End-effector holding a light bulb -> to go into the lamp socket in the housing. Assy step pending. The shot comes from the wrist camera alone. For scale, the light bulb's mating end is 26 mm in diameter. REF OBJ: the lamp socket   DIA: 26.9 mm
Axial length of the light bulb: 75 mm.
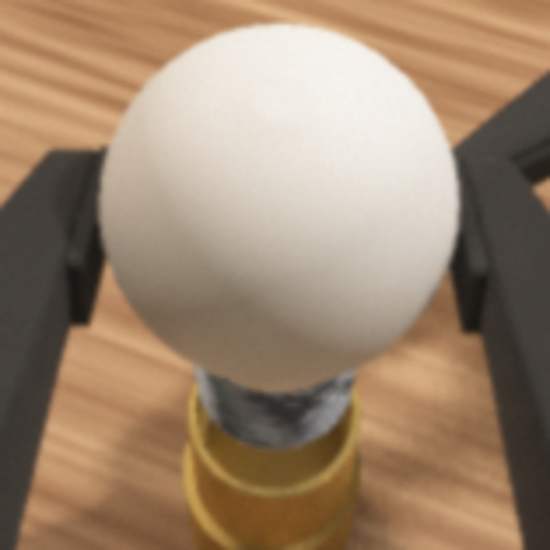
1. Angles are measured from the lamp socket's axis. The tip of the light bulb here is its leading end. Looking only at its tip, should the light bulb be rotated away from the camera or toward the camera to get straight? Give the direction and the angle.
Toward the camera, 2°
